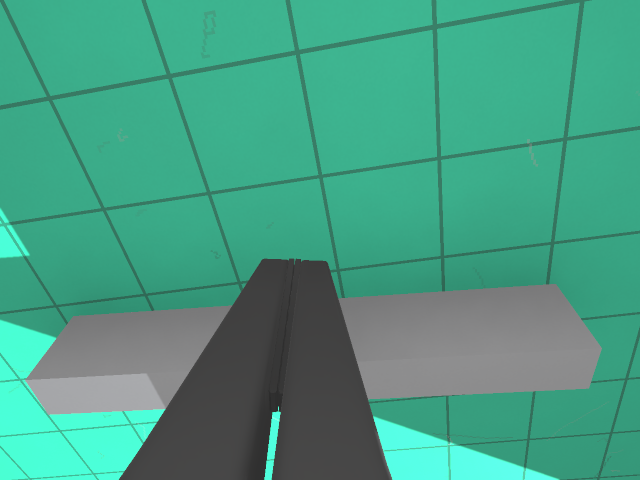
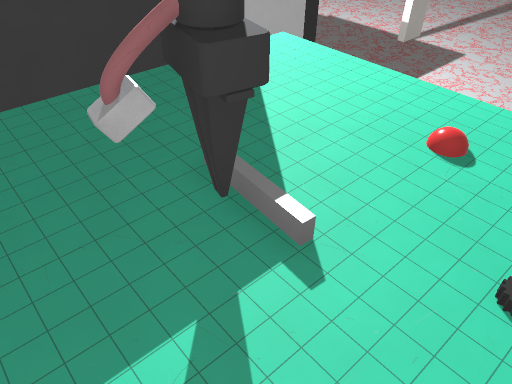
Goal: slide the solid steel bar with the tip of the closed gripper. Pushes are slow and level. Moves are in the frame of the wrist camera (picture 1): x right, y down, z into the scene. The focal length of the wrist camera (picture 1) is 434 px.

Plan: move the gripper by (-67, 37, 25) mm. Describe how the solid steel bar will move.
It slides, and turns counterclockwise by about 10° (seen from above).

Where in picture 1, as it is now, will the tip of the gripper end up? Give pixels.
(88, 379)
